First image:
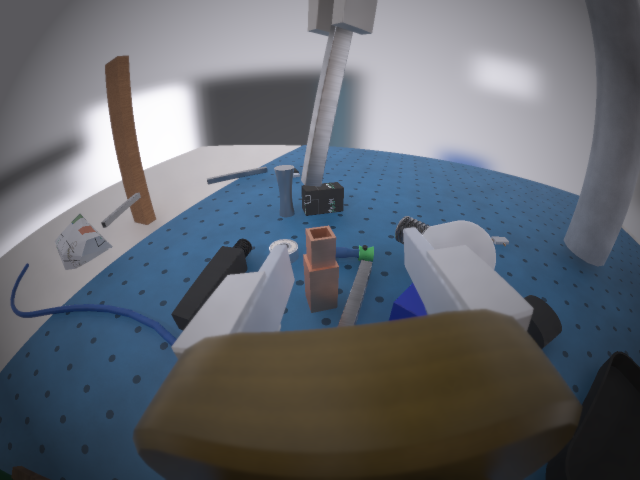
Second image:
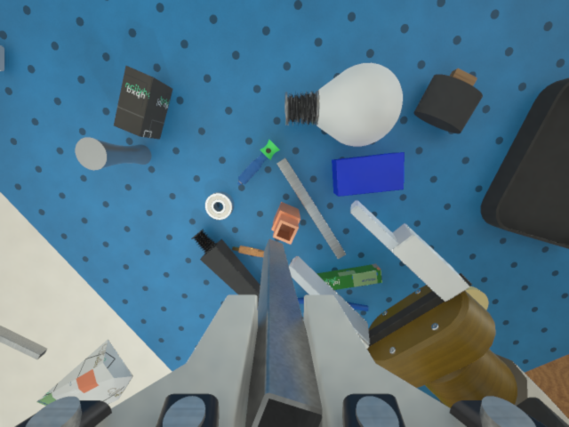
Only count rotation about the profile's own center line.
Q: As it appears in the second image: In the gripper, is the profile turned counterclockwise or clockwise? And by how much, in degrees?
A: Clockwise, 21°
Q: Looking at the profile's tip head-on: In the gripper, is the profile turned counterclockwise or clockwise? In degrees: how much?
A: Counterclockwise, 21°
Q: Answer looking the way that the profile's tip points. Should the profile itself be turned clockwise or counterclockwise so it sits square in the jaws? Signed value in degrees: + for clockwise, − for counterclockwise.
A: -21
